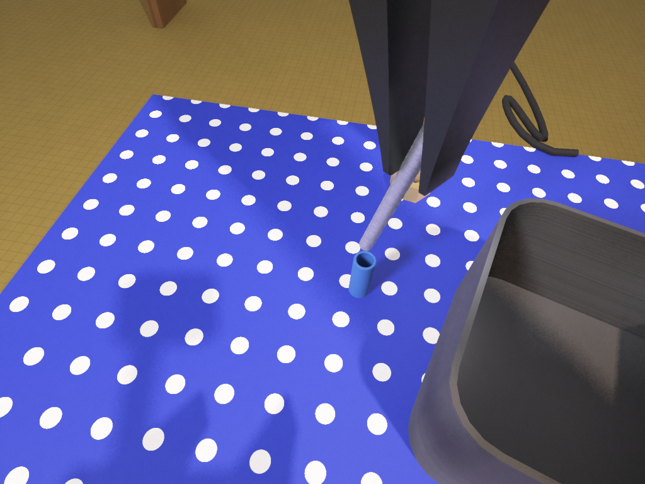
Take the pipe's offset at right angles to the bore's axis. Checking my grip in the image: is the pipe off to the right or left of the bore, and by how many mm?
Left, 1.2 mm
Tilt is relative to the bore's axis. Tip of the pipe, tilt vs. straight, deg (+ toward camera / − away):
-7°
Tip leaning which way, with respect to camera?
Away from the camera.
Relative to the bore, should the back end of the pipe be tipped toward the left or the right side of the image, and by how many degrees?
Toward the left side, 10 degrees
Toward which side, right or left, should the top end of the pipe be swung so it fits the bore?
left
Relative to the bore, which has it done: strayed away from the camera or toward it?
toward
